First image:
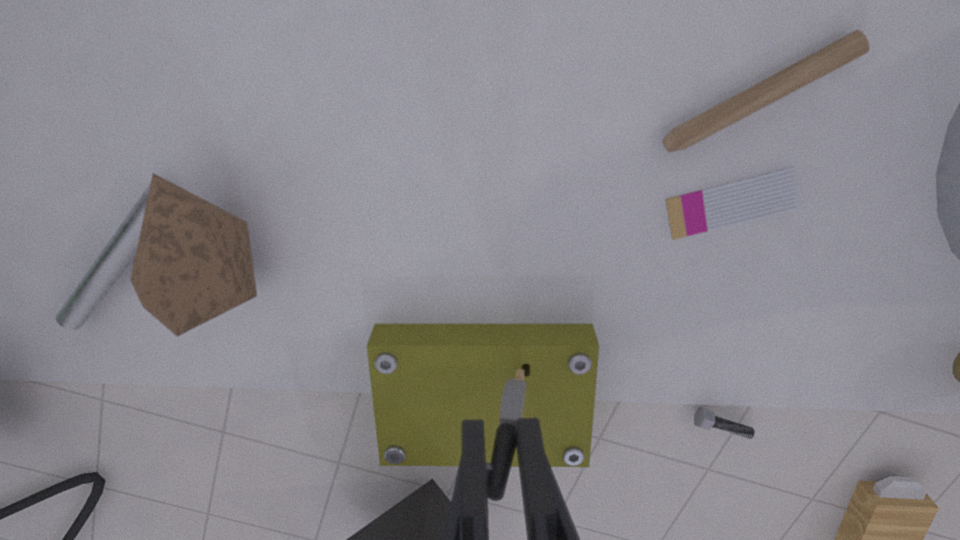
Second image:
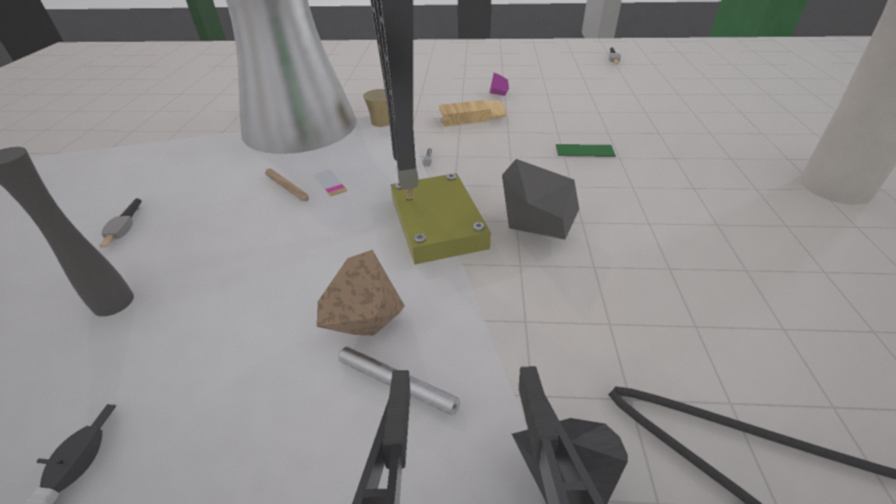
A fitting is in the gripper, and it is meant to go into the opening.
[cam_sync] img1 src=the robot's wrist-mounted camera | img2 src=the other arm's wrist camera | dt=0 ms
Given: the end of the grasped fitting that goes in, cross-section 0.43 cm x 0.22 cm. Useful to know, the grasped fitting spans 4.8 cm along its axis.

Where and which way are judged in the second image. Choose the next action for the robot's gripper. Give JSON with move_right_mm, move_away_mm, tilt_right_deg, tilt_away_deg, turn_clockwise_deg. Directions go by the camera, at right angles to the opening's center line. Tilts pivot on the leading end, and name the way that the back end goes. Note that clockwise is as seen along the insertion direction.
{"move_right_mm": -0.6, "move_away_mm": 1.7, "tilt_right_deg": 1, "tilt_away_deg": 9, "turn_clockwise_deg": -4}

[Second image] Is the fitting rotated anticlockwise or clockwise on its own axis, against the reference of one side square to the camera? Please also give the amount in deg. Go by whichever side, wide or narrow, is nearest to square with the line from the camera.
Unclear from this view: somewhere between 9° clockwise and 52° anticlockwise. I'd look again from closer, or from another side.

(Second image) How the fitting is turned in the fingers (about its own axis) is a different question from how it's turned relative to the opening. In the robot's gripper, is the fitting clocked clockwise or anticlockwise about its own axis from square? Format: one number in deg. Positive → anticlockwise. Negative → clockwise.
-4
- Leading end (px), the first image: (520, 375)
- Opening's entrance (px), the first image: (525, 370)
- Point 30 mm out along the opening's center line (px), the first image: (531, 439)
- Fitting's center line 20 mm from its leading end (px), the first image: (511, 415)
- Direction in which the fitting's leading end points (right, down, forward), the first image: [0.18, -0.37, 0.91]
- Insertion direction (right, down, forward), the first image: [0.02, -0.42, 0.91]
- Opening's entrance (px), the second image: (409, 199)
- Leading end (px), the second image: (410, 197)
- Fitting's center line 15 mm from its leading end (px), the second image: (408, 179)
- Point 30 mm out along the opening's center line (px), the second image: (405, 156)
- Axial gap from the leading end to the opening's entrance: 2.0 mm
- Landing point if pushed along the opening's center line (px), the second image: (410, 200)
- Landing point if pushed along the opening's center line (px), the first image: (519, 371)

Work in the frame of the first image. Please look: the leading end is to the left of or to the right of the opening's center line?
Left

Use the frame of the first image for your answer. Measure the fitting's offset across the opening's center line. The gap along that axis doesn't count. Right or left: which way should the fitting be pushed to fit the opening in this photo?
It should be pushed to the right.

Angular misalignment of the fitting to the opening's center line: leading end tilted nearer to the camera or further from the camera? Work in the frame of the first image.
Further
